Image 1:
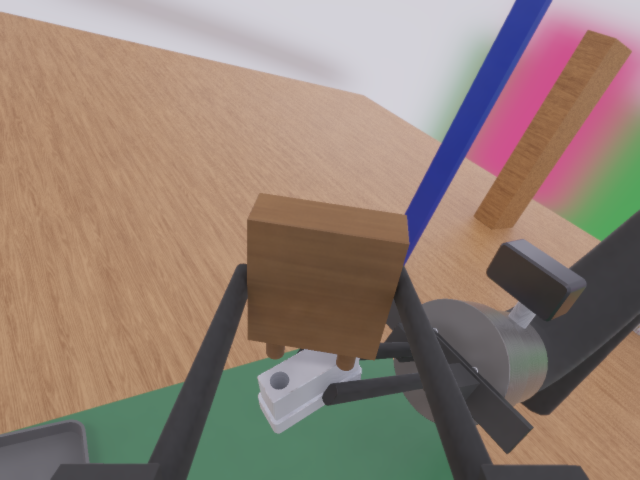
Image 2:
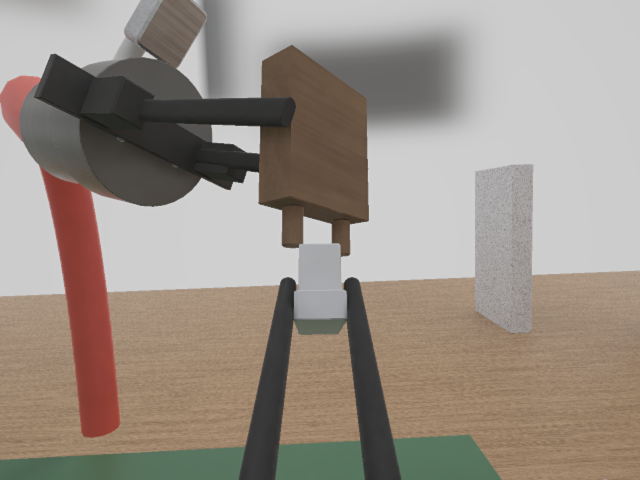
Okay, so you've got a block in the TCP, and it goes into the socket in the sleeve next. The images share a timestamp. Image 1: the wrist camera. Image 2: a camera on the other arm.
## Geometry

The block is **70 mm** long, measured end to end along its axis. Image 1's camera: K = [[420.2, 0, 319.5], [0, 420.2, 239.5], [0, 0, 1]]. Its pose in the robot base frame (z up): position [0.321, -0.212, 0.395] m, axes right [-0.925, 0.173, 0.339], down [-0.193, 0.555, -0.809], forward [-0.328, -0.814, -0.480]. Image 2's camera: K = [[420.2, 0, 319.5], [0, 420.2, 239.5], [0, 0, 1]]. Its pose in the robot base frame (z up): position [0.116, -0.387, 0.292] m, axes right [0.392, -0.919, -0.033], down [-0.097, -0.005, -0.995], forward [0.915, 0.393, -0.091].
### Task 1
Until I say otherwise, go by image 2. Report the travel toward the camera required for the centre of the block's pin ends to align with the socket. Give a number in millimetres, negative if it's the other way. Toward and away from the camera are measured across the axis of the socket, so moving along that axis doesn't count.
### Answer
0.0

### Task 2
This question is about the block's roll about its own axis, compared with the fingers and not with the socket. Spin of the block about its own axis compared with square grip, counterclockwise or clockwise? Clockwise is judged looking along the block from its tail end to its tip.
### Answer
clockwise

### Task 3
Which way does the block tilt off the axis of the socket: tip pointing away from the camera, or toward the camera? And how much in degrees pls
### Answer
away, 8 deg

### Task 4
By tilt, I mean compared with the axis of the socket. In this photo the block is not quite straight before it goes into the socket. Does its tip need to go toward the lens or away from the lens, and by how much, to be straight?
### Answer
Toward the lens, 8°

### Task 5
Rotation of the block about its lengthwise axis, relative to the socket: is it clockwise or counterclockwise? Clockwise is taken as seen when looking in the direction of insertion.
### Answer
clockwise

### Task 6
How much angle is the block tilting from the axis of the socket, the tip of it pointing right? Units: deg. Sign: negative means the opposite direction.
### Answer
-1

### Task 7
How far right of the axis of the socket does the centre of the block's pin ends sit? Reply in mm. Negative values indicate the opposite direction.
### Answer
-0.1
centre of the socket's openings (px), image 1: (310, 362)
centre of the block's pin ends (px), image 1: (309, 358)
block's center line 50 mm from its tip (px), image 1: (323, 265)
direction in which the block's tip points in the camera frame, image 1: [-0.10, 0.79, 0.61]
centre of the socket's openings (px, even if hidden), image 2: (318, 260)
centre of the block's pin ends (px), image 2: (318, 251)
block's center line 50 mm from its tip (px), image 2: (318, 126)
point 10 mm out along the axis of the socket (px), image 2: (318, 235)
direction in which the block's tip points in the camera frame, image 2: [0.00, 0.98, -0.18]
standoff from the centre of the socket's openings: 3.6 mm
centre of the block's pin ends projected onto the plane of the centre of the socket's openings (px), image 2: (318, 260)
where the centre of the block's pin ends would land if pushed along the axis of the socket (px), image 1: (310, 362)
